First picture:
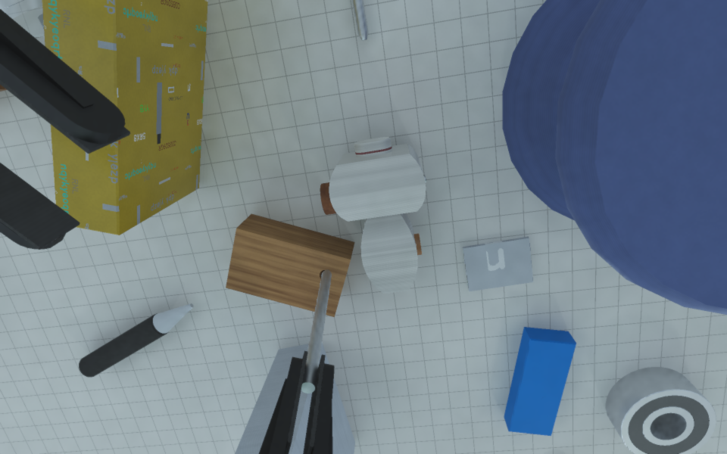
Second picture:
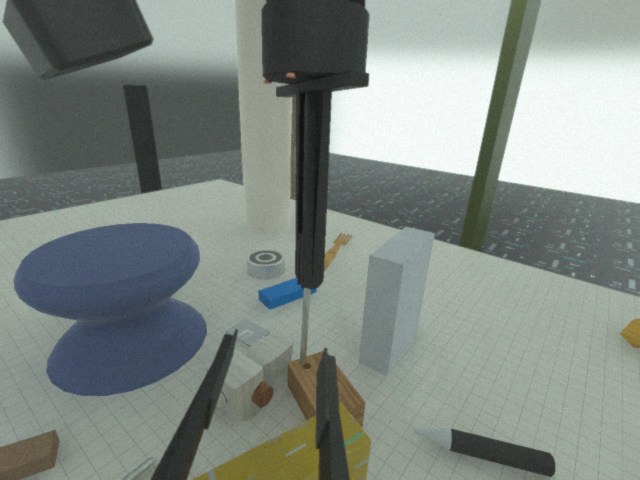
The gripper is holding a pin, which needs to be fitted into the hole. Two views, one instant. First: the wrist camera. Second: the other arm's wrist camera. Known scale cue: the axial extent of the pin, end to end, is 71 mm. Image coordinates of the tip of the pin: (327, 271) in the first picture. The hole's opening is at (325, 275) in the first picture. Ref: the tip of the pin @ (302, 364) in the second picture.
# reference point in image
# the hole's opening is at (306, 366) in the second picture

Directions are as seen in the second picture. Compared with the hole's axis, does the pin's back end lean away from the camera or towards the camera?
Away
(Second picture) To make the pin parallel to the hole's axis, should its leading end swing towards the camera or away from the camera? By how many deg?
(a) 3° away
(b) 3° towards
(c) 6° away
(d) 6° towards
c
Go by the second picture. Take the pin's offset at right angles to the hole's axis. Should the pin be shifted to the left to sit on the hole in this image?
No
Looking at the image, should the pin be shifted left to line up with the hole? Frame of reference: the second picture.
No
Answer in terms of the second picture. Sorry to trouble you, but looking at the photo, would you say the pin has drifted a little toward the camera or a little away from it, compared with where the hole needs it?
toward
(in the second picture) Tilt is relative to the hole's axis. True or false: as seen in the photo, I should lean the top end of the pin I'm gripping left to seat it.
True
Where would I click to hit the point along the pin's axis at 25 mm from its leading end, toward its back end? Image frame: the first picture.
(322, 302)
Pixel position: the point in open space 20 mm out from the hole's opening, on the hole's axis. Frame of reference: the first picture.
(318, 296)
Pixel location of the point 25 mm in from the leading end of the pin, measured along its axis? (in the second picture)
(304, 334)
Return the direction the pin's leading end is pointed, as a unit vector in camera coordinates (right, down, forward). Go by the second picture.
[-0.07, 0.95, 0.30]
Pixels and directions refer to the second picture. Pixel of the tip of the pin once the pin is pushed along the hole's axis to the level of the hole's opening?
(302, 367)
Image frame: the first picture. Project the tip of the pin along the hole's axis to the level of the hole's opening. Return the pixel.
(327, 269)
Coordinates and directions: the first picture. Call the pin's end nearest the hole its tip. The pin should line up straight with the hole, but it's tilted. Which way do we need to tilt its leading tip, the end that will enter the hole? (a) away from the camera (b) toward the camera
a
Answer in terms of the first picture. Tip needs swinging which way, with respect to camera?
Away from the camera.
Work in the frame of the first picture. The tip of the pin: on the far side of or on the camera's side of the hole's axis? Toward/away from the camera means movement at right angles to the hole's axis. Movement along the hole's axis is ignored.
Camera's side
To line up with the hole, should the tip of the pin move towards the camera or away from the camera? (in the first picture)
Away
